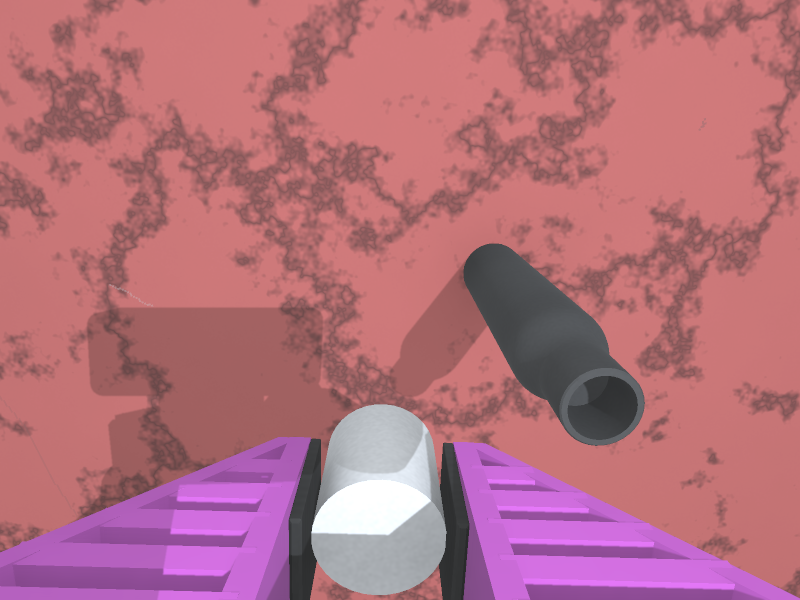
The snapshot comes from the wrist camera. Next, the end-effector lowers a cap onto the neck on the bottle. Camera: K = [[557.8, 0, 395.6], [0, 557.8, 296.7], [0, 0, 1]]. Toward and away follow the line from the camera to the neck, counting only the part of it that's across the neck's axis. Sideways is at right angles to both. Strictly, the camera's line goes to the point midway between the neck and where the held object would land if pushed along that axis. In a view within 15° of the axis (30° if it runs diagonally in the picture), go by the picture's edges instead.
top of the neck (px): [602, 408]
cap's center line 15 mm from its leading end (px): [379, 506]
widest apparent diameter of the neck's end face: 87 px
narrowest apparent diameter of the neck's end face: 76 px
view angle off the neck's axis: 33°
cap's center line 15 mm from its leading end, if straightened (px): [379, 506]
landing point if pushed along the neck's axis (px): [381, 445]
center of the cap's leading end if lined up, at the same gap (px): [607, 414]

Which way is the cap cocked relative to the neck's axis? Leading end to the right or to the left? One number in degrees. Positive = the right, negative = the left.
0
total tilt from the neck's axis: 0°
